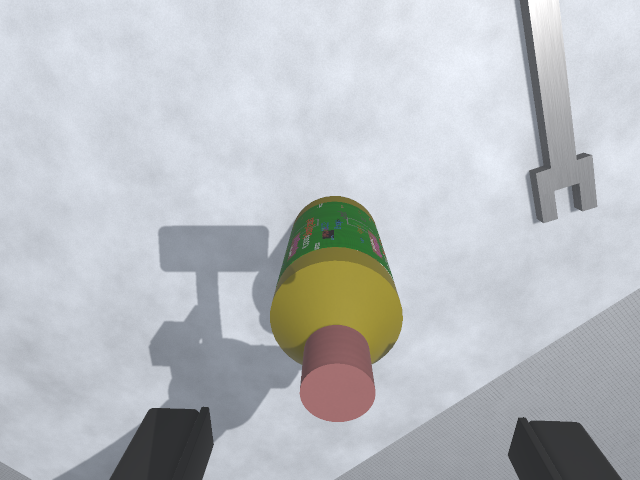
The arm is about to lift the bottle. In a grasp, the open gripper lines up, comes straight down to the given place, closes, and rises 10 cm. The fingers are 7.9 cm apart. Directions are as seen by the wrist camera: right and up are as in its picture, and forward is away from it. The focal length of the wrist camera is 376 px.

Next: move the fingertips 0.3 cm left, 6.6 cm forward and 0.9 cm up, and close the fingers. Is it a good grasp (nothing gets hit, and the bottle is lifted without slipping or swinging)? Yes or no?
Yes

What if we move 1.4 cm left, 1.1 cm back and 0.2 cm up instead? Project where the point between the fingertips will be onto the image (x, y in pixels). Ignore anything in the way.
(304, 447)

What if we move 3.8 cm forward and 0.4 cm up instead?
(349, 366)

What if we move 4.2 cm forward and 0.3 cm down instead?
(348, 380)

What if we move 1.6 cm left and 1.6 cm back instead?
(294, 468)

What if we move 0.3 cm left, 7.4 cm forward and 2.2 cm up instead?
(336, 301)

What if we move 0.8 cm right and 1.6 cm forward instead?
(380, 403)

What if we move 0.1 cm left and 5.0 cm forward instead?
(345, 366)
